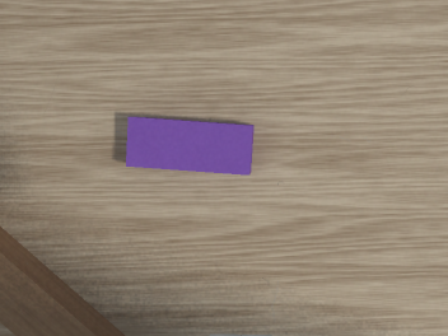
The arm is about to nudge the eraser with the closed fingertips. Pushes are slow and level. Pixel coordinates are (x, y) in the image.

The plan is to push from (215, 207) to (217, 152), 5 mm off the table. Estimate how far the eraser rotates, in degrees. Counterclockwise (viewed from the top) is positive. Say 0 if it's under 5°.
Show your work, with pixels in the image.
In the image, it goes mostly up.
The center of mass is at (191, 145).
The push's line passes right of the center of mass.
Pushing up, right of the center of mass, turns it counterclockwise.
Answer: 25
